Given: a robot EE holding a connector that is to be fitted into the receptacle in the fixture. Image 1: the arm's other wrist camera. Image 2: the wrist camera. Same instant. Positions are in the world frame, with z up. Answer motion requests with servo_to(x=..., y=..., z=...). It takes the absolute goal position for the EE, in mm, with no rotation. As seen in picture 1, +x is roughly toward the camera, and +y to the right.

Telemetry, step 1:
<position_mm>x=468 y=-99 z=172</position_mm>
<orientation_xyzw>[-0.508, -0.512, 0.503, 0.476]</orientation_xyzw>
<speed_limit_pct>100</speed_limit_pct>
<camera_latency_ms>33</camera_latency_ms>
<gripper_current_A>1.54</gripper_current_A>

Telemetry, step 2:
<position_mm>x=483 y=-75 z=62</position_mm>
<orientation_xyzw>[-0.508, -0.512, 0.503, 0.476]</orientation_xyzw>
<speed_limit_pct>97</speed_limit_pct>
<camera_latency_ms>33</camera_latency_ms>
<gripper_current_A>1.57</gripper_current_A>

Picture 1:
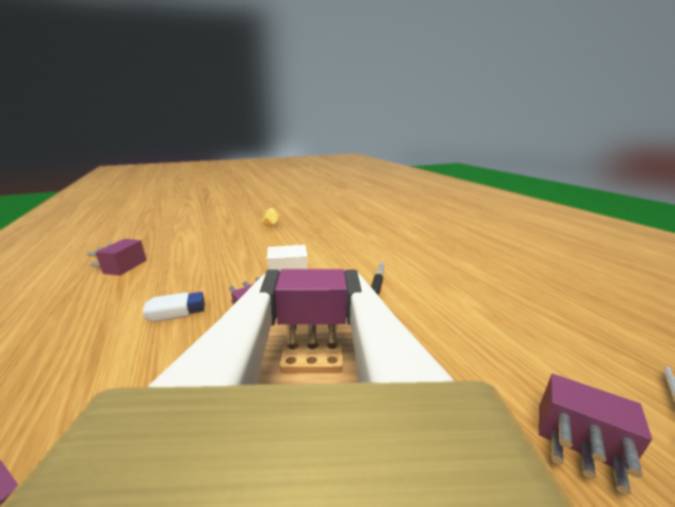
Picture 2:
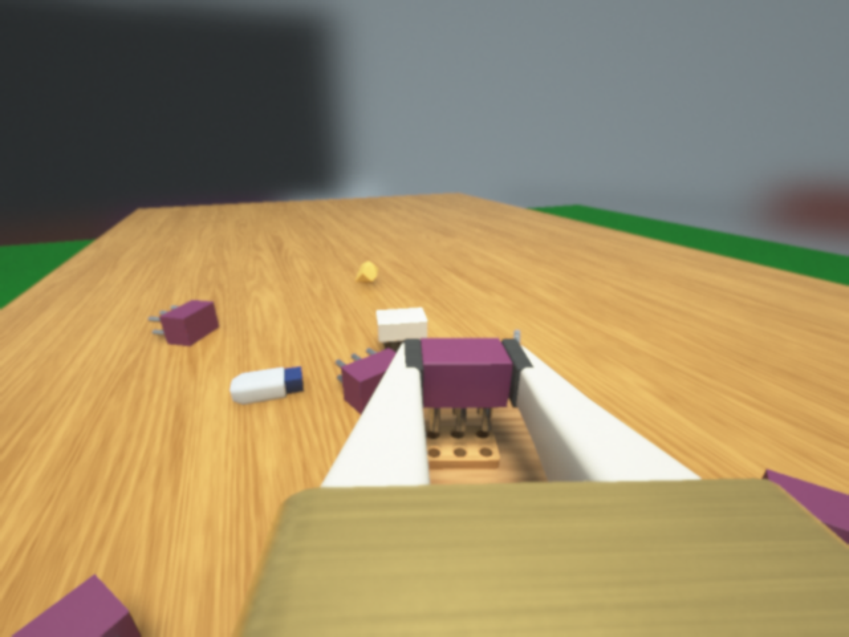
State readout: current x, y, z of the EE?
x=483 y=-75 z=62
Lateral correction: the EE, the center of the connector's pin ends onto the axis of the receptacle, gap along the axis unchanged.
servo_to(x=488, y=-75, z=62)
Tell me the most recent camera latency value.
33 ms
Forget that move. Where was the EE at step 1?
x=468 y=-99 z=172
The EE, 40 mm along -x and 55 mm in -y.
servo_to(x=443, y=-130, z=62)
